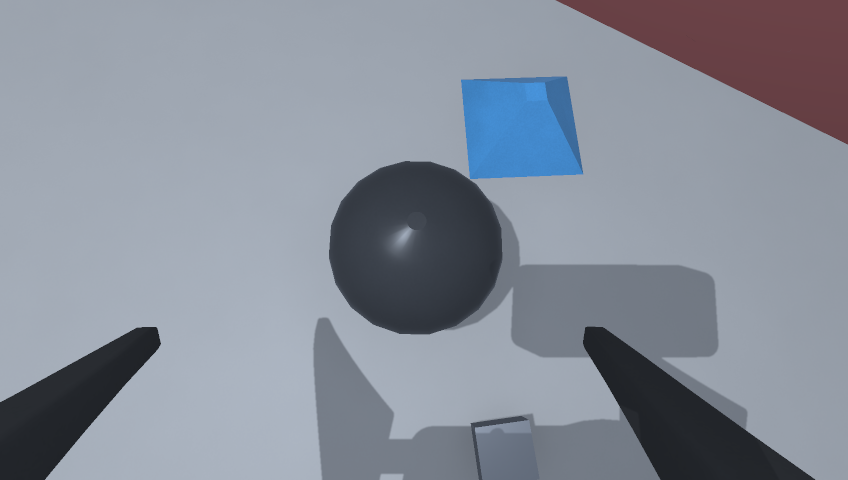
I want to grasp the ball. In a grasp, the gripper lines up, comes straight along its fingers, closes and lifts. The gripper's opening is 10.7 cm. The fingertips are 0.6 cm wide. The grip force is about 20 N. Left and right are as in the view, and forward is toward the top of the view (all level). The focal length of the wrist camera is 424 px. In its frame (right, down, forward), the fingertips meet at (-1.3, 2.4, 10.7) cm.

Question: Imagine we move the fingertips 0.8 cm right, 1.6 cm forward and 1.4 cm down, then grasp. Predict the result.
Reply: The fingers miss it, and close on air.

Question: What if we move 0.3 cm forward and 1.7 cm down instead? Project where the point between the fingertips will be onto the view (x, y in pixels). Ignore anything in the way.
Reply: (379, 327)

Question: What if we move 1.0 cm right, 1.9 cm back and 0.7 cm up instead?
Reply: (414, 421)

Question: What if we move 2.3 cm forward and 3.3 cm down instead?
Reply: (384, 270)

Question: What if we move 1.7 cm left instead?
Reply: (308, 335)

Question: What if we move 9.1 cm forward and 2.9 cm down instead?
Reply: (388, 92)

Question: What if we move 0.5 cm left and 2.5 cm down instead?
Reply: (364, 339)

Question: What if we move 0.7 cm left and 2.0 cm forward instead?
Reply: (349, 256)

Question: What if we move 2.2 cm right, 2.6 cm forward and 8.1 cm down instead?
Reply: (439, 285)
